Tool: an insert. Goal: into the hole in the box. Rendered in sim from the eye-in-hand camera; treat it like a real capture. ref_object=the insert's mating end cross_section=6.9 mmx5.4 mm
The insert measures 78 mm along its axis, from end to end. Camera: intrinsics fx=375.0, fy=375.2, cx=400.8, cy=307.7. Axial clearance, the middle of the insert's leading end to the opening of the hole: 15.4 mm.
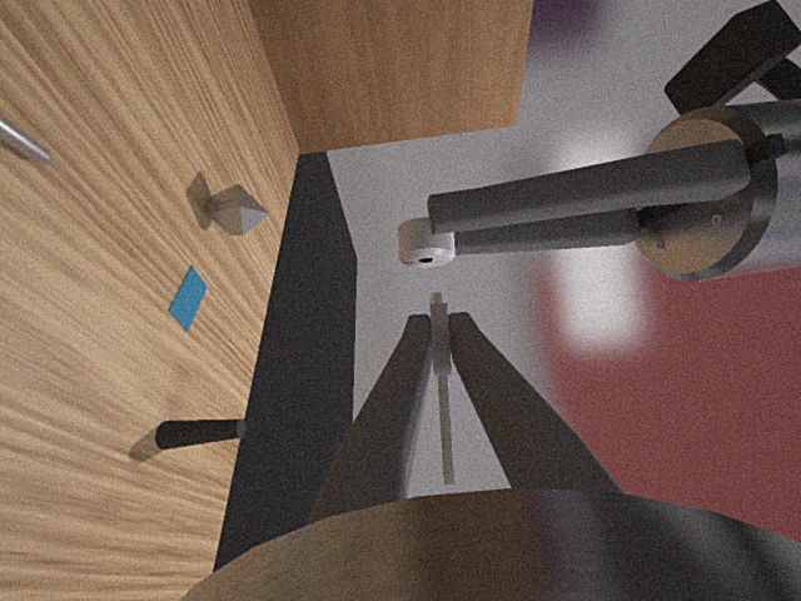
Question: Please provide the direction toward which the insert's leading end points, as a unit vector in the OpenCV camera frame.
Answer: [-0.05, -0.99, 0.15]

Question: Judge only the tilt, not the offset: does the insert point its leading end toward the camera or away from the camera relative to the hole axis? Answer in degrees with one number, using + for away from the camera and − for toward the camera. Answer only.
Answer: 0

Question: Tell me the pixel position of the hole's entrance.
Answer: (427, 260)

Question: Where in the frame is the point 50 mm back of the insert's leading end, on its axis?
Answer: (444, 410)

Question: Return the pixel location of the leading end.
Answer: (437, 293)

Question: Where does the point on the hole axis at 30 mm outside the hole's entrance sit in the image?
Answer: (430, 327)

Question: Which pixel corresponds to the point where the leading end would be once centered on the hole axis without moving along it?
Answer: (428, 294)

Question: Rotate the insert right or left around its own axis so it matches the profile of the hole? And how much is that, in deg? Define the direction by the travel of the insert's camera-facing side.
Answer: Can't tell exactly from this view: probably between 20° left and 17° right. A closer look or another angle would help.

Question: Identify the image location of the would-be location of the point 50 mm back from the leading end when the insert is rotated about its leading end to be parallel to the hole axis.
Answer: (444, 410)

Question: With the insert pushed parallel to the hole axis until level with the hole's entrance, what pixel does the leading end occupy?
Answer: (435, 259)
